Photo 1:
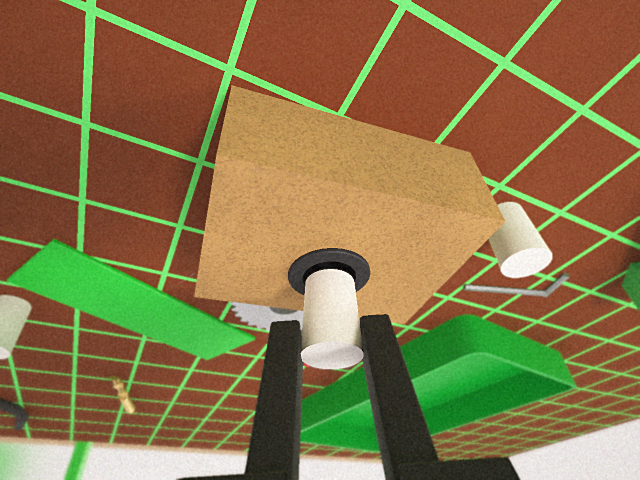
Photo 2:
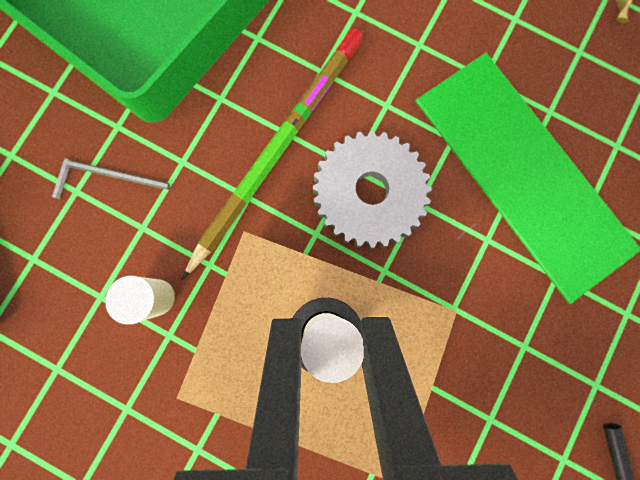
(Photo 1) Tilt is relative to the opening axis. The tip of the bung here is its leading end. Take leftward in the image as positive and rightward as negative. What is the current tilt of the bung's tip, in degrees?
-2°

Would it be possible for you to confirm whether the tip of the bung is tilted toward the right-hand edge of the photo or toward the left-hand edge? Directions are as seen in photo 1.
It is tilted toward the right-hand edge.

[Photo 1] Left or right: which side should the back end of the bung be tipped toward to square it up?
Right
